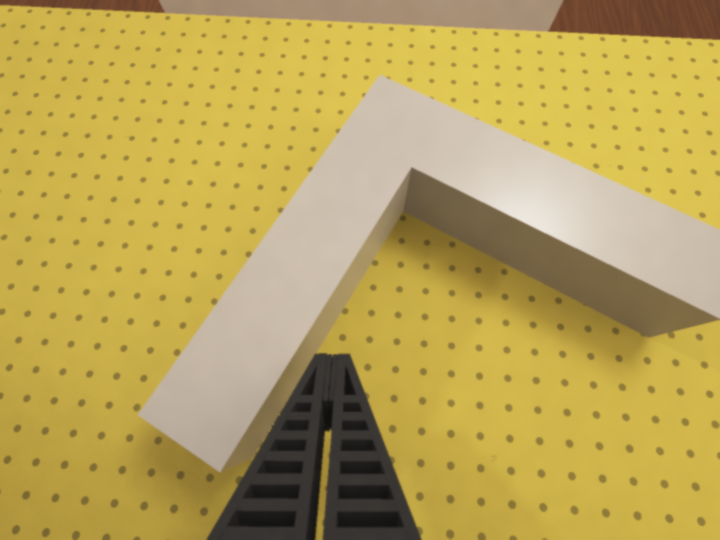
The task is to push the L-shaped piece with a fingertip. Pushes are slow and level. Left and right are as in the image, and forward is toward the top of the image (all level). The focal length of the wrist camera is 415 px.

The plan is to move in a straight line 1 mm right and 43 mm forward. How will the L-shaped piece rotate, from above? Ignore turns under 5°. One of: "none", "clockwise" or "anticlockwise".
clockwise
